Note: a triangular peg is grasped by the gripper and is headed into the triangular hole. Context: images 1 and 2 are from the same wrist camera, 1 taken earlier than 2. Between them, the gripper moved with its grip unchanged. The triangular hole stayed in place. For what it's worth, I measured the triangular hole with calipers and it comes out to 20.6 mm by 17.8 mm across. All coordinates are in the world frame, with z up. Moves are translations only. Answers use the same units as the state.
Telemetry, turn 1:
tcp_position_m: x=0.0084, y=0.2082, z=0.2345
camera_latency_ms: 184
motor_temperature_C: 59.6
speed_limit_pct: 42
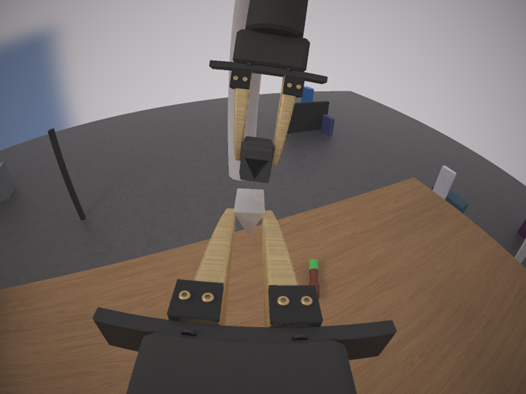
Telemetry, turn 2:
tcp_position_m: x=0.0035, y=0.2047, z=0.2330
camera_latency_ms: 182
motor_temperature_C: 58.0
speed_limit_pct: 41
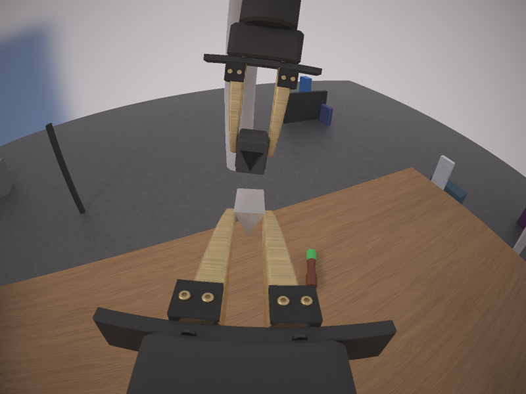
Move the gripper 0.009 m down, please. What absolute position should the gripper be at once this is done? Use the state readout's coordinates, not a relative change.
x=0.0035, y=0.2047, z=0.2240
